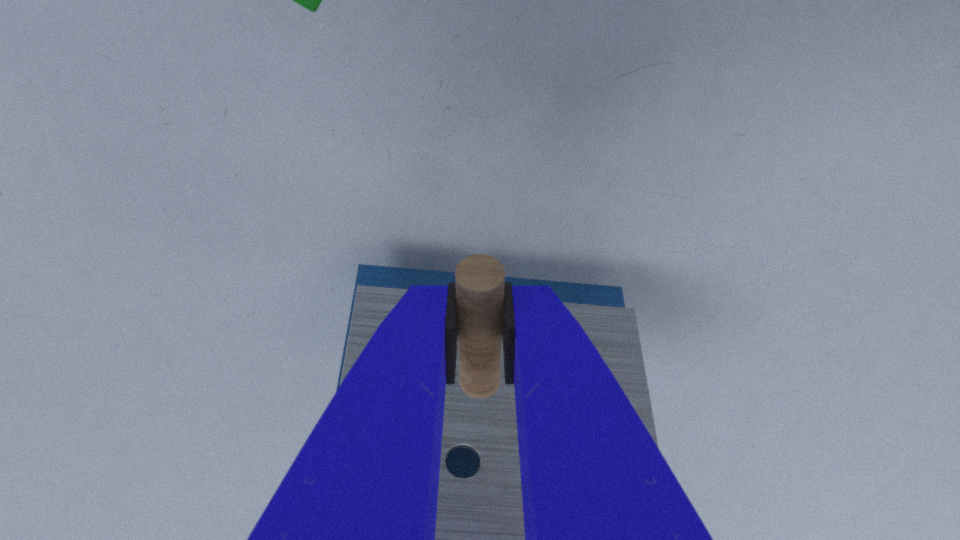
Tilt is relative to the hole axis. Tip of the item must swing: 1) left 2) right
1
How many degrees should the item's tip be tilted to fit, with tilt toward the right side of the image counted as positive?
-6°
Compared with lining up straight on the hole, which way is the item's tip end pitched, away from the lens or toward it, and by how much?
Away from the lens, 2°
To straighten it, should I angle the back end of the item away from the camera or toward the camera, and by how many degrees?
Away from the camera, 2 degrees
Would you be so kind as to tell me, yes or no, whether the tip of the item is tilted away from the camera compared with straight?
Yes
